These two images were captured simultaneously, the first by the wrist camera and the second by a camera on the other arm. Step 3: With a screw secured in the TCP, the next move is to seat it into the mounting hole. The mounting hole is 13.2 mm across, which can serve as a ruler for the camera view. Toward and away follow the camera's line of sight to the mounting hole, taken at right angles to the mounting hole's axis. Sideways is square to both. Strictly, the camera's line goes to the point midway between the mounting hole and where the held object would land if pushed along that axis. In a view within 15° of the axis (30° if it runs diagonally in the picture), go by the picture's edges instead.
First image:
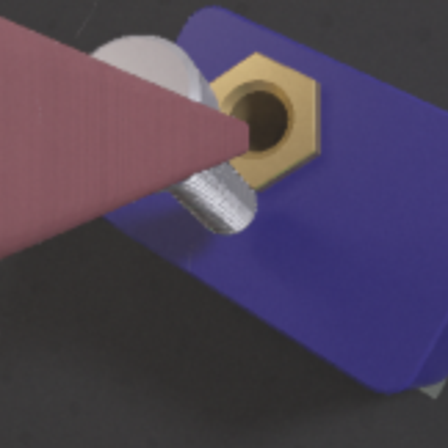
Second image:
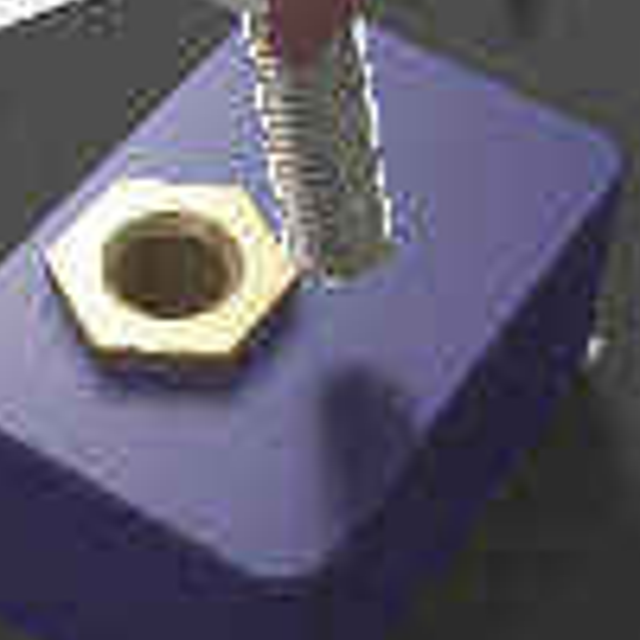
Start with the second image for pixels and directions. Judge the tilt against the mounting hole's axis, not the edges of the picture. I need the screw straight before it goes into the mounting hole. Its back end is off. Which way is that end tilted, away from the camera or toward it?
Away from the camera.

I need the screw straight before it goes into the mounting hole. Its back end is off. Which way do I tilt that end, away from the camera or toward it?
Toward the camera.

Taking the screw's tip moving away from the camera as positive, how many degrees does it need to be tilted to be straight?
5°

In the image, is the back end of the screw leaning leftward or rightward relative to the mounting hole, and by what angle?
Leftward, 10°

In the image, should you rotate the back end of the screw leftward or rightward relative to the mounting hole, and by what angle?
Rightward, 10°

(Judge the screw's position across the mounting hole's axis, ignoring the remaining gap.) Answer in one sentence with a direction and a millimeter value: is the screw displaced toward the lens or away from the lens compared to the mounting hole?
It is displaced 3.2 mm toward the lens.

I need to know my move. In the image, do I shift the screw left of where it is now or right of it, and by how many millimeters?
Left of it, 18.8 mm

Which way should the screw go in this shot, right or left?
It should go left.
